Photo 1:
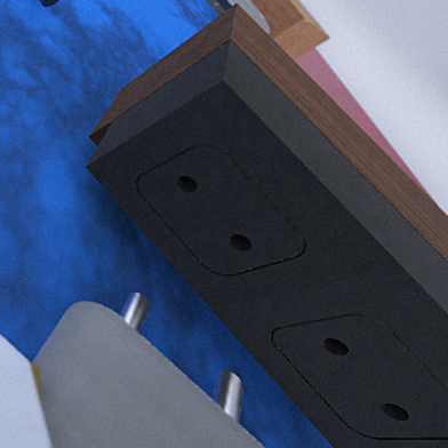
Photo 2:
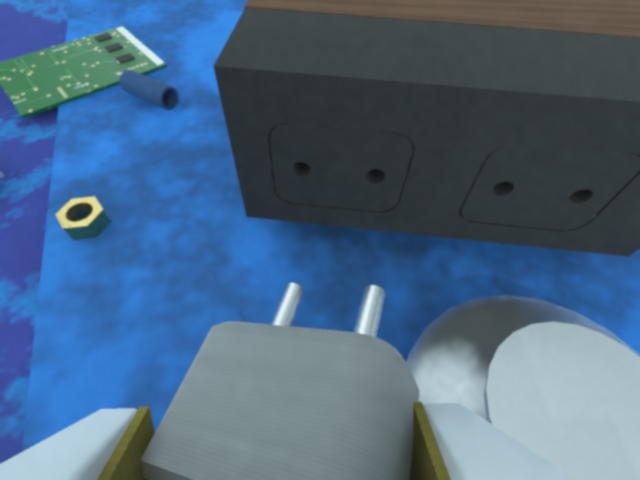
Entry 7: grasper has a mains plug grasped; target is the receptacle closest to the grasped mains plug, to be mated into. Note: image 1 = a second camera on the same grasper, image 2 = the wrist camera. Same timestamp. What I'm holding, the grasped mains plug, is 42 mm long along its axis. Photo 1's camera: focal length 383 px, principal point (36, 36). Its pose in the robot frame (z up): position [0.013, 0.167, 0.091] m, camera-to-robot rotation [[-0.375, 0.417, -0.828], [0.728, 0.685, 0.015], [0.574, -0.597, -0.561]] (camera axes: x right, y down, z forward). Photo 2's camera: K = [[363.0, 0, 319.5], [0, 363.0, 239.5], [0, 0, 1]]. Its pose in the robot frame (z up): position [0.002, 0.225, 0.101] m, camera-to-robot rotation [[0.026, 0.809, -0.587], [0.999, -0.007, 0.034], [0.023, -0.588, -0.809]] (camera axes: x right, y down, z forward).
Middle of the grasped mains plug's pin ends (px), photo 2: (333, 288)
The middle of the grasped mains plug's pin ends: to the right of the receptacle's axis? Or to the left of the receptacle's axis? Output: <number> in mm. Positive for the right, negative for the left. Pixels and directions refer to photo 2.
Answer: 2.0
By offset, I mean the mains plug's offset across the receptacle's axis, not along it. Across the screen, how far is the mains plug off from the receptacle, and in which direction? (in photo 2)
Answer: 2.0 mm to the right
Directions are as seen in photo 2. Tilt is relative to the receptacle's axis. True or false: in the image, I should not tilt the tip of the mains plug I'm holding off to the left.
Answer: False
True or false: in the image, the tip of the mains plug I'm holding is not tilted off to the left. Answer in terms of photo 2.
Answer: True
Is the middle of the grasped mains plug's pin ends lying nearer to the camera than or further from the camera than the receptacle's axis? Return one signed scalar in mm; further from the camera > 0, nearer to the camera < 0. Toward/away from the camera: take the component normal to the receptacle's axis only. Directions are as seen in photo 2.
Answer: 5.5
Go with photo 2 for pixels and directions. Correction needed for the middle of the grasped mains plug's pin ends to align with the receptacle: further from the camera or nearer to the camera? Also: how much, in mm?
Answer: 5.5 mm nearer
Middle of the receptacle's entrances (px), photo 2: (338, 172)
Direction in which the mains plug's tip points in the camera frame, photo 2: [0.29, -0.73, 0.61]
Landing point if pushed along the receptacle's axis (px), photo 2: (344, 188)
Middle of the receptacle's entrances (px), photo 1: (213, 213)
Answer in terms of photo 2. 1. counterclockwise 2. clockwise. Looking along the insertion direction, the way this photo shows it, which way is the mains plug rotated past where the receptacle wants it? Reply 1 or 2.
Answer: 1
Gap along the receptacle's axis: 30.3 mm
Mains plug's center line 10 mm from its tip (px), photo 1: (169, 382)
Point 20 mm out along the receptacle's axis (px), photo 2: (330, 234)
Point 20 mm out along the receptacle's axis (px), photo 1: (204, 279)
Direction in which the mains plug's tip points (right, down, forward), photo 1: [0.55, -0.14, 0.82]
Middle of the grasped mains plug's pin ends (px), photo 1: (182, 337)
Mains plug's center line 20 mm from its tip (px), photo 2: (305, 376)
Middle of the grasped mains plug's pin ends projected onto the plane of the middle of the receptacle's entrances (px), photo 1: (201, 226)
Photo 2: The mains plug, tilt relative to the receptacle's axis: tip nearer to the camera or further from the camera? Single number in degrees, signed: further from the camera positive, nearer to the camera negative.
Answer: 3
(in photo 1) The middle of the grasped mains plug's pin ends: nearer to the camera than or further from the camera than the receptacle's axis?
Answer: Further
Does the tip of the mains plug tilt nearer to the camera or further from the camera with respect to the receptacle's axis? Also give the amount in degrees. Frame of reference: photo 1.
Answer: 10° further
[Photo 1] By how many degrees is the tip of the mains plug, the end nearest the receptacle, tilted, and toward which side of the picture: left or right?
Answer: 5° to the right
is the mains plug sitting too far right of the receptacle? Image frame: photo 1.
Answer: no
